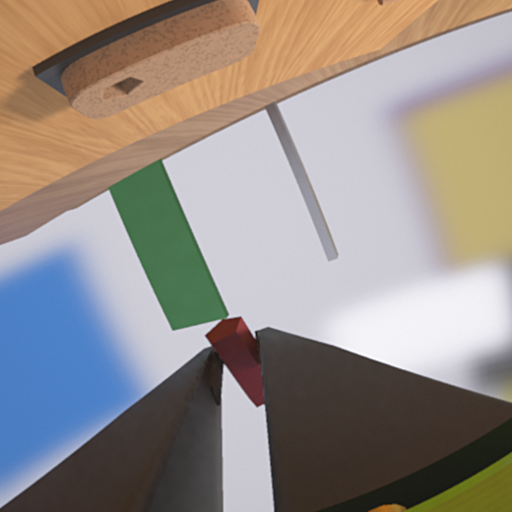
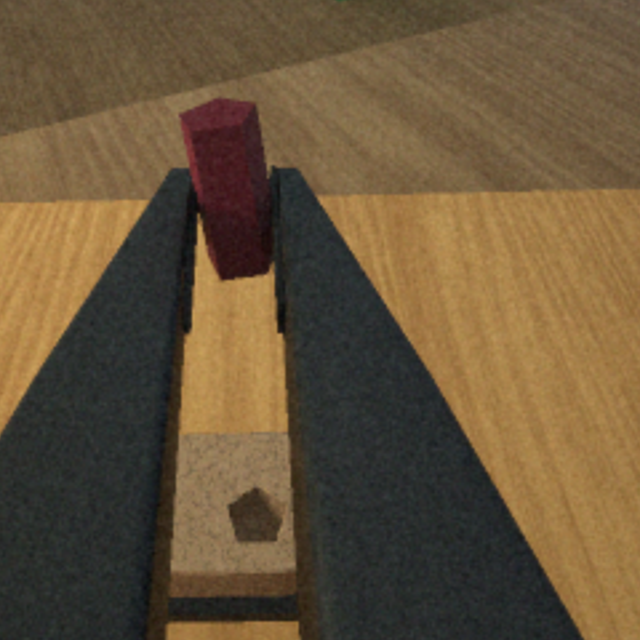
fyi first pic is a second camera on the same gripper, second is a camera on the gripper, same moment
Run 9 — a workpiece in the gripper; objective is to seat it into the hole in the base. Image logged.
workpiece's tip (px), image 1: [222, 329]
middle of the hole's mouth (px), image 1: [121, 88]
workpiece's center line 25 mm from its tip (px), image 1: [258, 382]
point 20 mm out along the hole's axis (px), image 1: [143, 144]
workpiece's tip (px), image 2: [244, 258]
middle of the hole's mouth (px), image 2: [257, 515]
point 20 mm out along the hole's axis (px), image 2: [254, 464]
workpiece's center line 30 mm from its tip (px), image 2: [217, 115]
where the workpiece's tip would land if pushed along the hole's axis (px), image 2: [258, 519]
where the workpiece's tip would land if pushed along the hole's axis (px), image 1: [119, 88]

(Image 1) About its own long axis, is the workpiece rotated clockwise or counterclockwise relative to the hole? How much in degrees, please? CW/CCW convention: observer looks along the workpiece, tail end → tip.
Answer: counterclockwise, 2 deg

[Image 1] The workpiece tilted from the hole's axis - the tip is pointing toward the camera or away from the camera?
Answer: toward

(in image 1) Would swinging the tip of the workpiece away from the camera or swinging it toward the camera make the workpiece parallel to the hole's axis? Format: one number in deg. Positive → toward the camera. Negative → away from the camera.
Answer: -6

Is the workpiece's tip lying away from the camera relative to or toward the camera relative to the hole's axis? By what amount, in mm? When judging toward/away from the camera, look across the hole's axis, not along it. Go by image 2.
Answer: toward, 1.1 mm
